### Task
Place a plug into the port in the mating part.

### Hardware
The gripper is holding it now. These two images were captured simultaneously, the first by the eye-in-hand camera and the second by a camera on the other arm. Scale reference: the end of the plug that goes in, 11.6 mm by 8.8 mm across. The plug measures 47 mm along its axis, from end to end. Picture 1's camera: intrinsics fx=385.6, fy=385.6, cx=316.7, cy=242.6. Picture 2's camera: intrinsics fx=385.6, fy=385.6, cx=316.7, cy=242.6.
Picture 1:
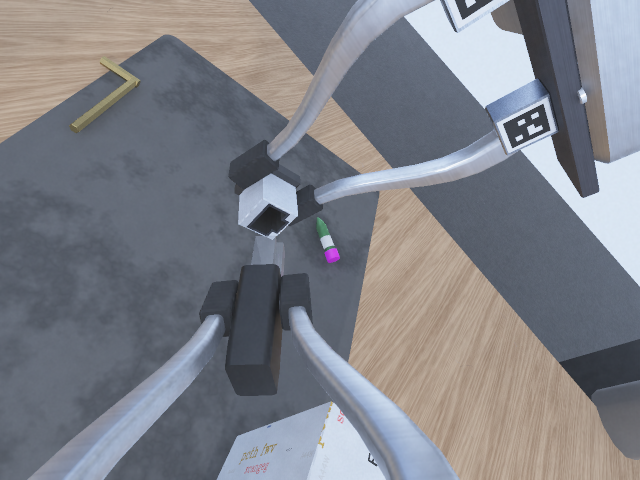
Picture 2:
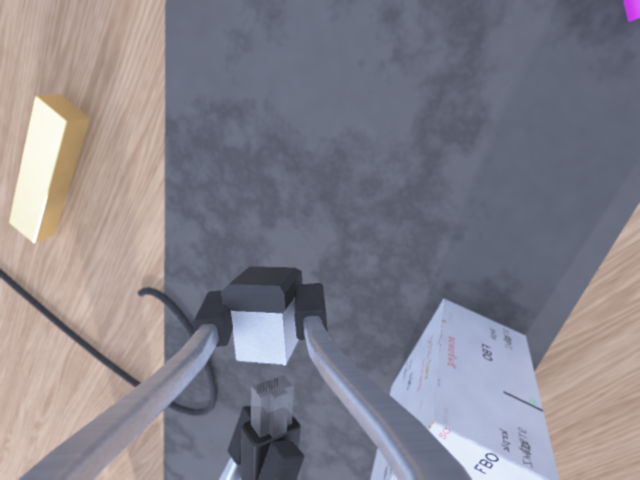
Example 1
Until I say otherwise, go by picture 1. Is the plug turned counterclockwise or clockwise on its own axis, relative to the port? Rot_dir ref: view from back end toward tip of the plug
counterclockwise
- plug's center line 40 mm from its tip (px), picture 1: (255, 355)
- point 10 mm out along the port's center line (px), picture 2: (272, 377)
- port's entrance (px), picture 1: (268, 220)

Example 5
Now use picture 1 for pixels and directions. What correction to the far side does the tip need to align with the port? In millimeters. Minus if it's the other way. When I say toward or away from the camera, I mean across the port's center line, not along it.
0.1
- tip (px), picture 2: (272, 385)
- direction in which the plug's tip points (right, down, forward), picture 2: [0.06, -0.96, -0.28]
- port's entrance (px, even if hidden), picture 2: (270, 349)

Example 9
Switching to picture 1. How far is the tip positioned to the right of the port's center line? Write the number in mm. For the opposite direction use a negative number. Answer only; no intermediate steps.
-0.2
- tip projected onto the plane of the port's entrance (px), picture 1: (267, 220)
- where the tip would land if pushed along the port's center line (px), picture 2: (269, 348)
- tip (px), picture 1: (268, 247)
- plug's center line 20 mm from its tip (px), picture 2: (270, 437)
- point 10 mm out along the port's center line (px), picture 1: (268, 241)

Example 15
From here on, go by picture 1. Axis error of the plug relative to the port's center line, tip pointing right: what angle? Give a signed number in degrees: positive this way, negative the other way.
5

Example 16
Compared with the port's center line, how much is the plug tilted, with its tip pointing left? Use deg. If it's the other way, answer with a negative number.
-5

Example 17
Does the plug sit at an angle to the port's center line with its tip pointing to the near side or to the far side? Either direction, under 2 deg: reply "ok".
far side

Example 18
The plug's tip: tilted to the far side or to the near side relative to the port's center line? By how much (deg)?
far side, 4 deg

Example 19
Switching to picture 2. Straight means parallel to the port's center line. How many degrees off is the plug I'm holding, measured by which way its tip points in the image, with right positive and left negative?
6°
